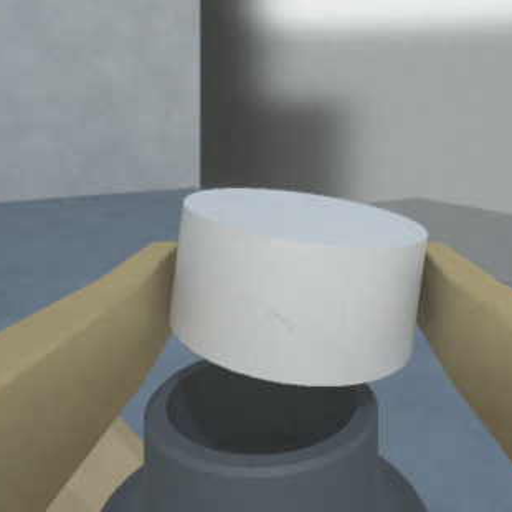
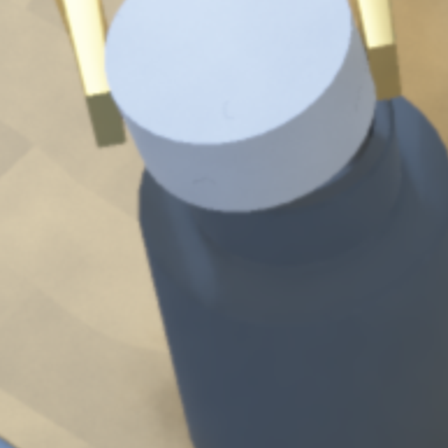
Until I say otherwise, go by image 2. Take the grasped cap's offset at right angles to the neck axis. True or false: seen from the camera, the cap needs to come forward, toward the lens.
False

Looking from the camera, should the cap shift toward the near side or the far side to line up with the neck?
Far side

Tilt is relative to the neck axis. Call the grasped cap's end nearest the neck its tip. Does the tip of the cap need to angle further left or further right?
Further left

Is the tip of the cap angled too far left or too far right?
Too far right

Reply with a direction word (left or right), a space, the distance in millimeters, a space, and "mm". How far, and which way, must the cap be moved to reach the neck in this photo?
right 5.5 mm

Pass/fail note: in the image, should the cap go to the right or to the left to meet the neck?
To the right

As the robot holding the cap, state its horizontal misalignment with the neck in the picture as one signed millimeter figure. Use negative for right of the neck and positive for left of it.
+5.5 mm
